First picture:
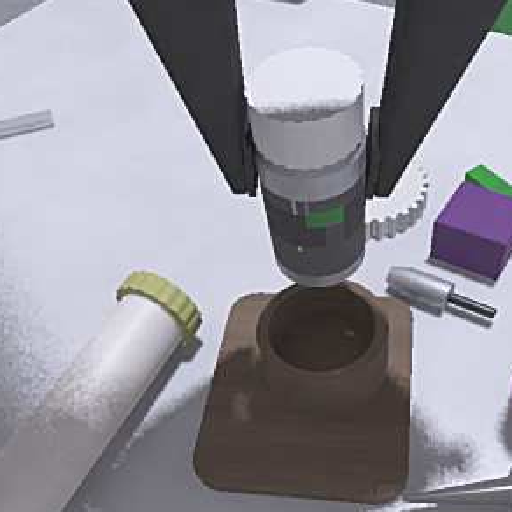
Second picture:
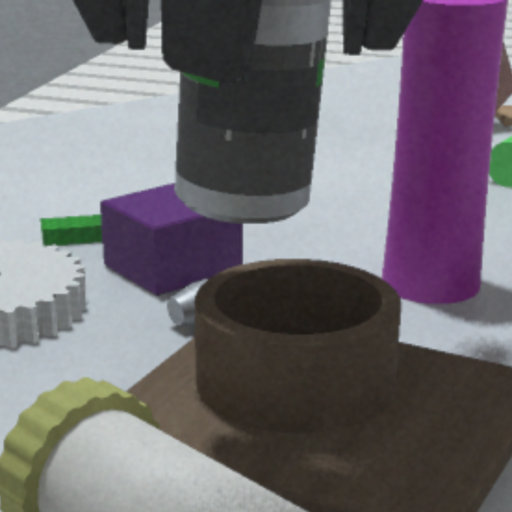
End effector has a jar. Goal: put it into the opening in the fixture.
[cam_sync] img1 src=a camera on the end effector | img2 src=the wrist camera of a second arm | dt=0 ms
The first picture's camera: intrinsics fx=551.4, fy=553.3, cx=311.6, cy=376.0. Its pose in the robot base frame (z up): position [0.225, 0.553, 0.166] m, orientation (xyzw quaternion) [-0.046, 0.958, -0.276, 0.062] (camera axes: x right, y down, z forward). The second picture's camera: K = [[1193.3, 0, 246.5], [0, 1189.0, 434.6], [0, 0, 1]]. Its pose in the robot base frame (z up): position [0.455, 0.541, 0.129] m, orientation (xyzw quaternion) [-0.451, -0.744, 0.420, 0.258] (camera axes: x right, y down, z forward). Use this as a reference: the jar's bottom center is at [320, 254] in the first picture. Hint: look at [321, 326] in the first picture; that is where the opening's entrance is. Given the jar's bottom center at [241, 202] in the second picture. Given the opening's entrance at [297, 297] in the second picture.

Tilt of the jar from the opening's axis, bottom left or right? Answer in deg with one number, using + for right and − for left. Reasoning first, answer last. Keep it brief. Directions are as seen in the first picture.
Bottom at [320, 254]
50 mm back along its center line: [306, 106]
If it were straight, that would be at [302, 96]
The difference has a component of 2.4 px right
At about 4.41 px/mm, that's 2.4 / 4.41 = 0.5 mm
Its rear end leans asin(0.5 / 50) = 1° that way, so its bottom points left
=> -1
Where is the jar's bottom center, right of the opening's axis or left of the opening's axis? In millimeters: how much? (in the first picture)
Right, 2.2 mm
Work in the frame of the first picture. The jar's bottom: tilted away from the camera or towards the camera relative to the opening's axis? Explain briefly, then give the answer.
Bottom at [320, 254]
50 mm back along its center line: [306, 106]
If it were straight, that would be at [302, 96]
The difference has a component of 9.3 px towards the camera
At about 2.53 px/mm, that's 9.3 / 2.53 = 3.7 mm
Its rear end leans asin(3.7 / 50) = 4° that way, so its bottom points away from the camera
=> Away
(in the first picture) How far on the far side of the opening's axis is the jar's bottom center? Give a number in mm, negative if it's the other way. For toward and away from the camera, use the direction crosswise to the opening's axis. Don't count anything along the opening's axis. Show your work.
The first picture: bottom at [320, 254], opening at [321, 326]
The second picture: bottom at [241, 202], opening at [297, 297]
Let g be the gap along the axis, d the offset away from the first picture's camera, and s the offset to the right in the first picture
s ≈ 2.2 mm
In the first picture it looks 21.5 mm out along the axis: 0.61 g + 0.79 d - 0.01 s = 21.5
In the second picture it looks 19.0 mm out along the axis: 0.91 g + 0.09 d + 0.4 s = 19.0
Solving: g = 18.6 mm, d = 12.8 mm
=> 12.8
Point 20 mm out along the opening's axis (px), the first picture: [316, 284]
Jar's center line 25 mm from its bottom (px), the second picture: [251, 79]
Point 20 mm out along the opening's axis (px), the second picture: [300, 205]
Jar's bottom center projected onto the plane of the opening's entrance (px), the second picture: [241, 286]
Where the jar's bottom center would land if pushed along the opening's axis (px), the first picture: [324, 295]
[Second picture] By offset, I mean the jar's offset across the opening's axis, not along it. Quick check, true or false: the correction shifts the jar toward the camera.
True
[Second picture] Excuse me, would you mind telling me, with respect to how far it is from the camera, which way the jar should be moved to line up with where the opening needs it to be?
Nearer the camera
